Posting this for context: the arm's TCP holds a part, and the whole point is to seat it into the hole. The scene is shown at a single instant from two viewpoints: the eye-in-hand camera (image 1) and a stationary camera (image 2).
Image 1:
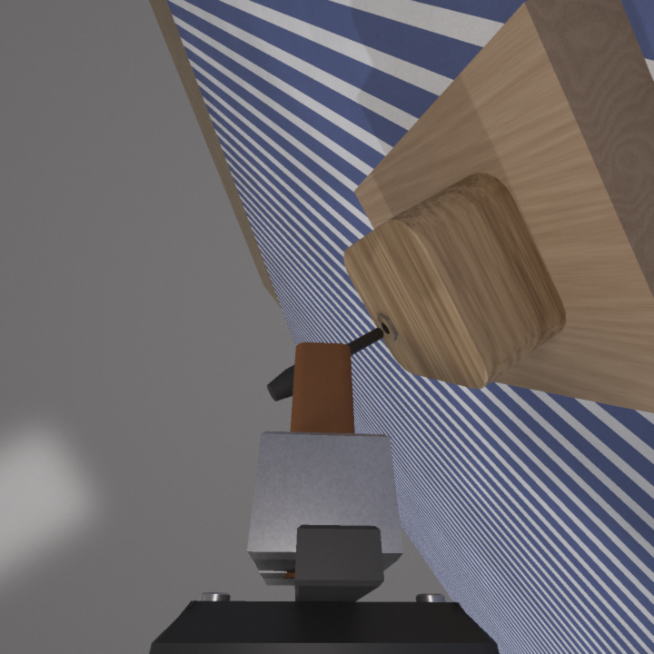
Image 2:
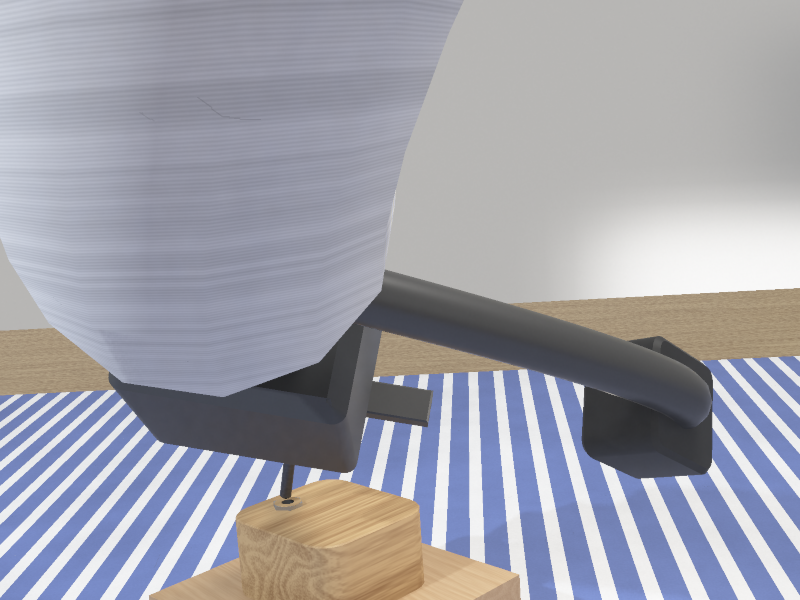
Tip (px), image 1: (380, 332)
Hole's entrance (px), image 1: (385, 328)
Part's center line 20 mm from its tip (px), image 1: (332, 359)
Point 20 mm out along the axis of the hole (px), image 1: (335, 359)
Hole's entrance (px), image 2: (287, 501)
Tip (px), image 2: (285, 497)
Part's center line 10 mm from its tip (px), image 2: (288, 470)
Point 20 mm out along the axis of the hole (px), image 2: (282, 446)
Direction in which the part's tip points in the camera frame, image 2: [-0.13, 0.96, 0.26]
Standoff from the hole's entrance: 0.0018 m
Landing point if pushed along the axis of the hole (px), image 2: (285, 501)
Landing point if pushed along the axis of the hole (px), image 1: (385, 329)
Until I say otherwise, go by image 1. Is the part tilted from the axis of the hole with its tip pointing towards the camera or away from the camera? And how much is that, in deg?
11.7 degrees away
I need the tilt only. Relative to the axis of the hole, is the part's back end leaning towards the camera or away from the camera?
Towards
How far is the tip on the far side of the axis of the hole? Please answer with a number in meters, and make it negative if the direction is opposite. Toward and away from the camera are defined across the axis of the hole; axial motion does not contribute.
+0.0006
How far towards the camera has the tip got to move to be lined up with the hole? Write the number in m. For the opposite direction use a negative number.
+0.0006
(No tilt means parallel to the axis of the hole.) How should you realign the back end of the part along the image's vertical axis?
Tilt it down
